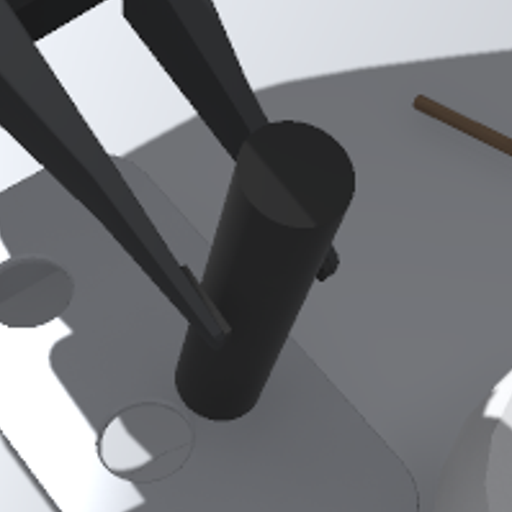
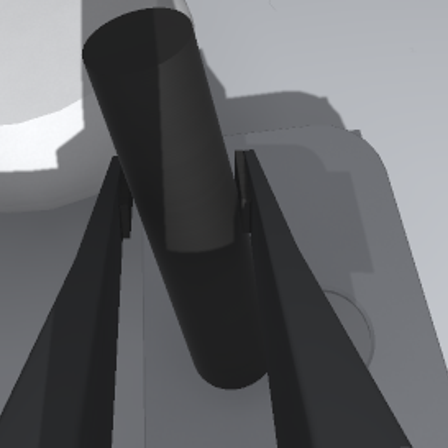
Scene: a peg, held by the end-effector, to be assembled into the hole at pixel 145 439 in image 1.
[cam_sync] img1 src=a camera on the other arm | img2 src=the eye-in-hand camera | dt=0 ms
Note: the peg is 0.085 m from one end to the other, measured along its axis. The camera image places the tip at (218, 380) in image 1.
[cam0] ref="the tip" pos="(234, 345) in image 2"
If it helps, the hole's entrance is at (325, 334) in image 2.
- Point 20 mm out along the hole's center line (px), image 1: (131, 390)
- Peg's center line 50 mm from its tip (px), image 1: (258, 275)
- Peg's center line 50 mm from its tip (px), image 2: (183, 185)
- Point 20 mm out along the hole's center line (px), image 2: (327, 298)
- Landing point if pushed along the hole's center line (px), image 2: (235, 350)
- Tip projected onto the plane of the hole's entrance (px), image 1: (219, 387)

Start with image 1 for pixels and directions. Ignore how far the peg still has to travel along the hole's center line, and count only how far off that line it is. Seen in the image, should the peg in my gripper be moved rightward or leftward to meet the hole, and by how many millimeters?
Leftward, 18.8 mm

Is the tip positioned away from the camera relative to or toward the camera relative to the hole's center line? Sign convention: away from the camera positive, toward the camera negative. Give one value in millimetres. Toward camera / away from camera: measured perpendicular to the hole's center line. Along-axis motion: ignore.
+9.4

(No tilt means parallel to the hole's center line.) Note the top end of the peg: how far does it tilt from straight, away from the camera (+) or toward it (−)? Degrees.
-12°

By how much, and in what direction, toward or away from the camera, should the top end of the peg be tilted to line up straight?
12° away from the camera

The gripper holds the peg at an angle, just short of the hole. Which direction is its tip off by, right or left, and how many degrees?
Left, 12 degrees

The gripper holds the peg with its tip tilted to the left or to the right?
The tip is tilted to the left.
